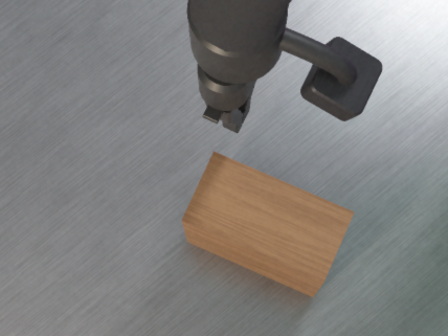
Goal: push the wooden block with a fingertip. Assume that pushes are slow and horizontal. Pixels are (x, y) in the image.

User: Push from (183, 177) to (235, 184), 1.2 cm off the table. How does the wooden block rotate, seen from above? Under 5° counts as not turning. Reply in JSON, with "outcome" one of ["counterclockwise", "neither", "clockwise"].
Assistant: {"outcome": "clockwise"}
